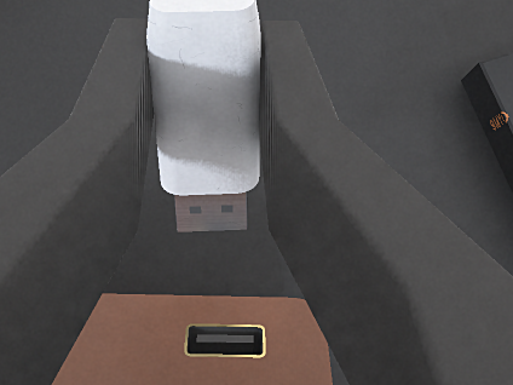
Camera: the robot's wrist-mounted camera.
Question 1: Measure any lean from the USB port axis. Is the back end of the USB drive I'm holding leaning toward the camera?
Yes.
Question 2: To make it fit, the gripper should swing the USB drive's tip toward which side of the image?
Left
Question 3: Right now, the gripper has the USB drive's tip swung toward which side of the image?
Right
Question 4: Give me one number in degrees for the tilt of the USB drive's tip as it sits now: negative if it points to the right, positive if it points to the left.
-3°
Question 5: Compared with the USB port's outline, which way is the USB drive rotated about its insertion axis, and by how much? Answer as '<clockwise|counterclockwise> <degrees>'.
counterclockwise 2
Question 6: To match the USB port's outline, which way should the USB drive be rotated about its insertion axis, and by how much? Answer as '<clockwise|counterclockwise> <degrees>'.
clockwise 2
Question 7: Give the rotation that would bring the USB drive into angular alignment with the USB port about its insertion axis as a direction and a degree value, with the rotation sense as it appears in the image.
clockwise 2 deg
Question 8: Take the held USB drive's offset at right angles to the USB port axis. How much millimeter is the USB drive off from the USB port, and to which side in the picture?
3 mm to the left
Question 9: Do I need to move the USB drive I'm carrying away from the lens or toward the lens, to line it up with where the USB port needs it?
I need to move it toward the lens.
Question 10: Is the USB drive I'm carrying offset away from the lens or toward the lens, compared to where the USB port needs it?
It's offset away from the lens.
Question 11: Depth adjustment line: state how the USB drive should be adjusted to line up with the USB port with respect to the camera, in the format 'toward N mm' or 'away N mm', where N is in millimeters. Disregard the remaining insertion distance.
toward 12 mm
